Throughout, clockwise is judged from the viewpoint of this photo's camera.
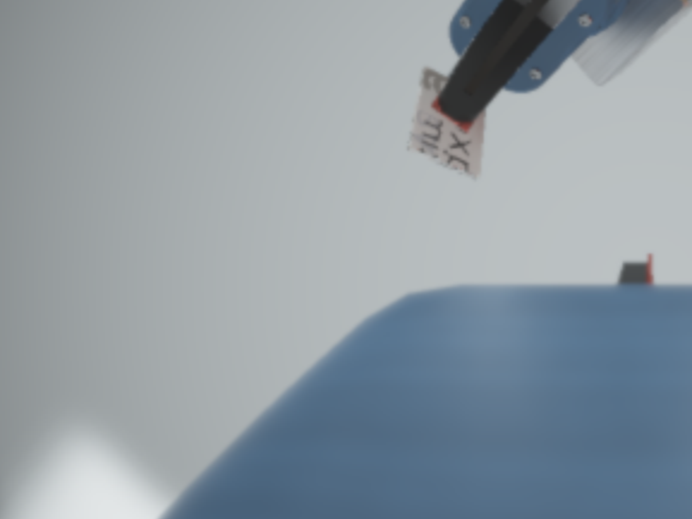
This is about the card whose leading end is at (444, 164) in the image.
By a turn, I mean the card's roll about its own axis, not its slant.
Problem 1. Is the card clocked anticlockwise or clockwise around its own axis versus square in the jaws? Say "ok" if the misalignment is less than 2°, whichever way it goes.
clockwise
